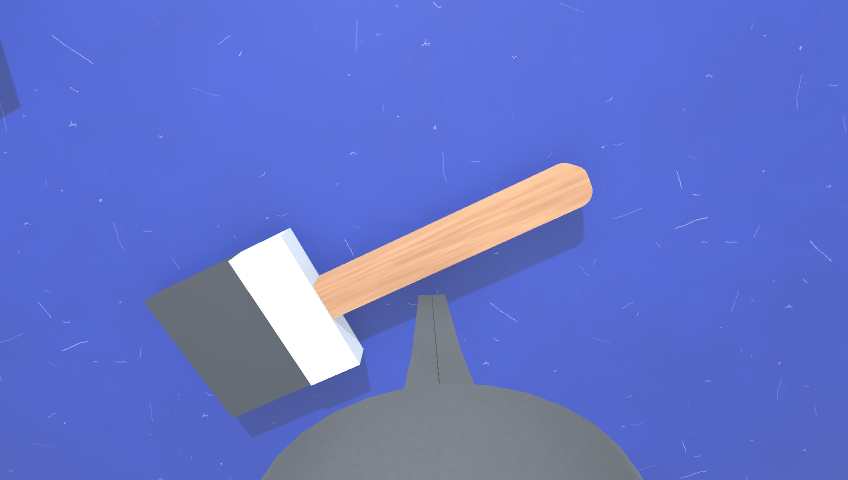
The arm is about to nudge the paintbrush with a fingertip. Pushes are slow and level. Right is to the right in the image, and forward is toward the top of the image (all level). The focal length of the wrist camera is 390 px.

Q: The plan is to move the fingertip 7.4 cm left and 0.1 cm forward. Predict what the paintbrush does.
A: It slides along with almost no turn.
